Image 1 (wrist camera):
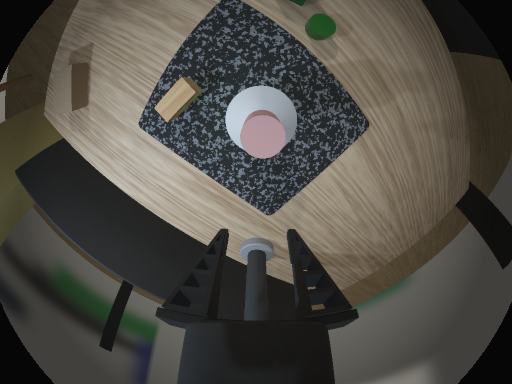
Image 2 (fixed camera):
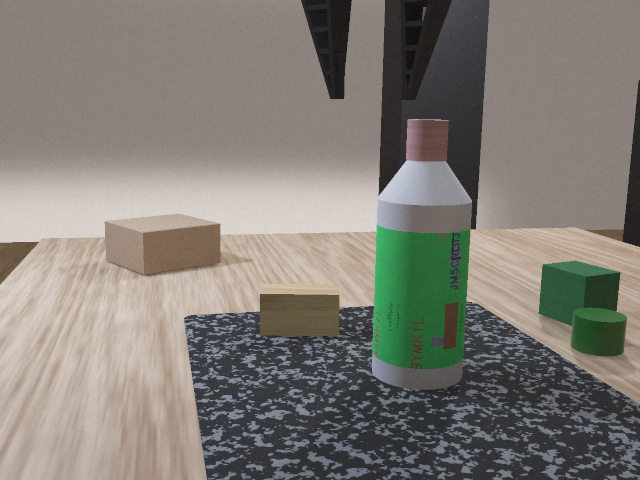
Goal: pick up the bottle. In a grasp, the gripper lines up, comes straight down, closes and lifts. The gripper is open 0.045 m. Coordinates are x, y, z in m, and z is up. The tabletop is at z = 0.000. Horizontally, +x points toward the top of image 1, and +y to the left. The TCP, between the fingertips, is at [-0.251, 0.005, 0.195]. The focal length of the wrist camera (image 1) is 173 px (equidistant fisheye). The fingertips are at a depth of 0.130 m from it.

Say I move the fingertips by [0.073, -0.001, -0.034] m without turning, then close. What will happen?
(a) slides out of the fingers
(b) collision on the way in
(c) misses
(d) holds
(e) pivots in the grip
d

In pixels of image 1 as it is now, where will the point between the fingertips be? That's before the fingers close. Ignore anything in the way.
[260, 123]

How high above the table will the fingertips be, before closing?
0.161 m
